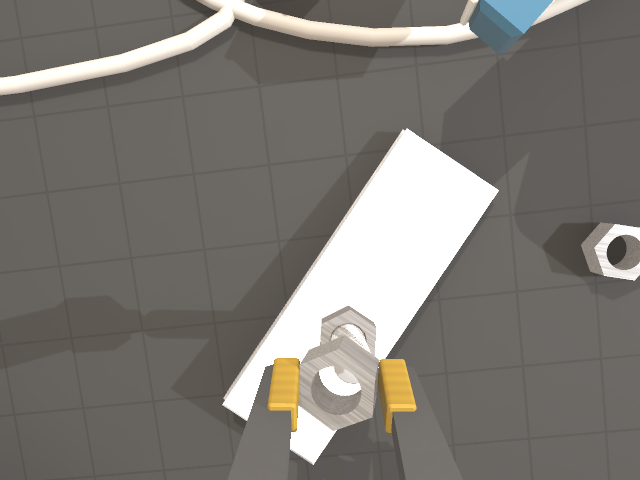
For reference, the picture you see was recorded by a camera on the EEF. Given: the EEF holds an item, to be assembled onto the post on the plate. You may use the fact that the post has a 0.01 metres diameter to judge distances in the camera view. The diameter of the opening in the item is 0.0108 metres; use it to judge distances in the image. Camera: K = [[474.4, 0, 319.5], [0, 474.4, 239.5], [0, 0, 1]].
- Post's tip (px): (353, 364)
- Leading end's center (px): (342, 373)
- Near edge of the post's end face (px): (349, 345)
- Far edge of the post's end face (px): (357, 383)
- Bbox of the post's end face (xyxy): [333, 345, 373, 384]
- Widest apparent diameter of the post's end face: 40 px
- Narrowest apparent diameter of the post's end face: 39 px
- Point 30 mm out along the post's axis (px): (365, 413)
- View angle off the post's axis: 17°
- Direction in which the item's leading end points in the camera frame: [0.21, -0.16, 0.96]
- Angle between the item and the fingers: 18°
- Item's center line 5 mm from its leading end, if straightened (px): (343, 380)
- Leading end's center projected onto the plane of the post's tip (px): (341, 363)
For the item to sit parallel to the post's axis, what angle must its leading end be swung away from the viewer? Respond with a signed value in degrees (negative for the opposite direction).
5
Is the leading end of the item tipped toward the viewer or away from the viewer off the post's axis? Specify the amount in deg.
Toward, 5°
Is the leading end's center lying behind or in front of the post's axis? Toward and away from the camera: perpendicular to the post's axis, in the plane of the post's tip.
In front
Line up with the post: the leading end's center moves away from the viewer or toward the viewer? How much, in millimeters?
Away, 1 mm
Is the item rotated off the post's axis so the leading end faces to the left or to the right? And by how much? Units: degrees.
Right, 14°
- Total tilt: 15°
